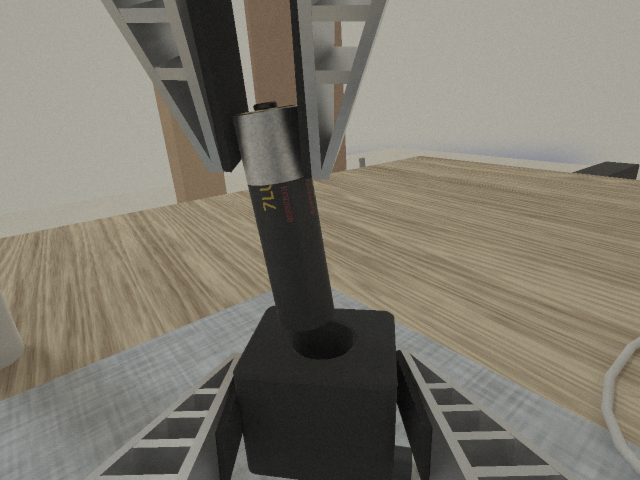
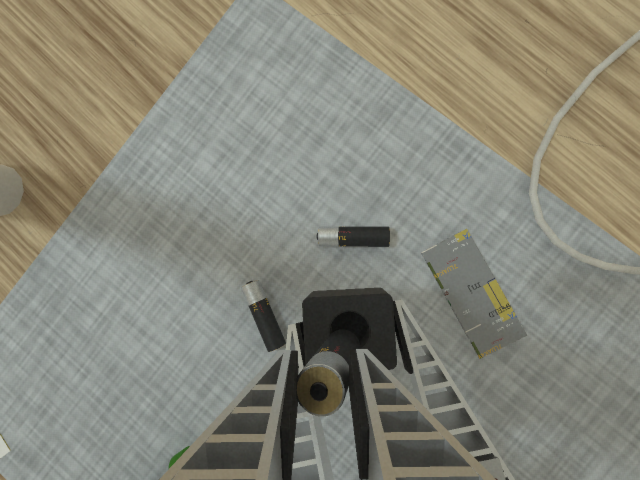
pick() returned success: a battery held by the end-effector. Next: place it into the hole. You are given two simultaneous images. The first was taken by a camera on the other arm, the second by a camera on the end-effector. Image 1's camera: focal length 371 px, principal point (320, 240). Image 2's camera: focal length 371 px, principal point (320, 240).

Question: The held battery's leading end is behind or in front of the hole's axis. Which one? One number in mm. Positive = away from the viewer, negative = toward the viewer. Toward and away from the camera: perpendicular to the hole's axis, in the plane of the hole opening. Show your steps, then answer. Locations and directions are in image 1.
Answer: Tip at (307, 316), hole at (322, 337)
Gap along the axis ≈ 9.1 mm
Pushed straight in, it lands at (309, 345)
Its miss has a component of 8.0 px toward the viewer
Scale that way ≈ 2.32 px/mm
Offset = 8.0 / 2.32 = 3.4 mm
Final answer: -3.4
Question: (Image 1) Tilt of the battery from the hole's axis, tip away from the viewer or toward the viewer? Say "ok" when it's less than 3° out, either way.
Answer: ok
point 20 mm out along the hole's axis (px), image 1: (319, 270)
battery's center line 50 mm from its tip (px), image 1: (266, 109)
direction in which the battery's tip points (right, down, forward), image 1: [0.16, 0.93, 0.34]
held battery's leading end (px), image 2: (343, 347)
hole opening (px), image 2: (349, 331)
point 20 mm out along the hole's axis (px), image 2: (349, 342)
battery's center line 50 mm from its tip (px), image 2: (319, 390)
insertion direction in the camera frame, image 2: [0.07, 0.05, 1.00]
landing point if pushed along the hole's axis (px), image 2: (343, 341)
